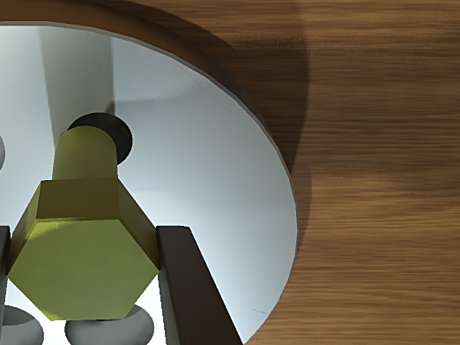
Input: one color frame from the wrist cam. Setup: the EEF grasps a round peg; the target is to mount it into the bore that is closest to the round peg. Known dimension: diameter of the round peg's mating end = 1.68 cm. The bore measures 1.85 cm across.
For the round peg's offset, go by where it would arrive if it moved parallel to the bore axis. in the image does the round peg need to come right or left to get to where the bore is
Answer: right
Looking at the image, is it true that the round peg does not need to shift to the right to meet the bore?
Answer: No
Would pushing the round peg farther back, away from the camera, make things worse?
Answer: Yes
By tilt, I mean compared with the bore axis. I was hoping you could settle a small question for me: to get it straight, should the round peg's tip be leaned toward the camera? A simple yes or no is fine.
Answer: Yes
